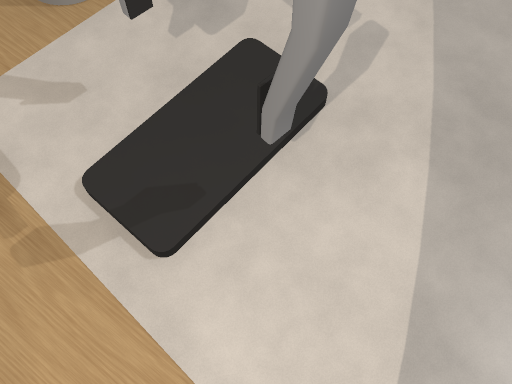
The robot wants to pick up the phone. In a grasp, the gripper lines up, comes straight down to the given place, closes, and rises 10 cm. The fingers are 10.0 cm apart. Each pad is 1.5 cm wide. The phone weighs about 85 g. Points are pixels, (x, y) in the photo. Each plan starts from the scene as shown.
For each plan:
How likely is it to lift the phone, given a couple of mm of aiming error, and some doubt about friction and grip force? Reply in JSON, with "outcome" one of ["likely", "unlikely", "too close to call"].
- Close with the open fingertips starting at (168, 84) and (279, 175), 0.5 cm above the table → {"outcome": "likely"}
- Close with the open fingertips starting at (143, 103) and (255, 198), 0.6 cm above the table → {"outcome": "likely"}
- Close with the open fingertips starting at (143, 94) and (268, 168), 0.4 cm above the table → {"outcome": "likely"}
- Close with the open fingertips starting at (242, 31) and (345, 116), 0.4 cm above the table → {"outcome": "too close to call"}
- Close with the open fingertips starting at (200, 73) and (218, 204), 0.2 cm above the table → {"outcome": "unlikely"}
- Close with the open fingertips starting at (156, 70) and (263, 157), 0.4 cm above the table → {"outcome": "unlikely"}
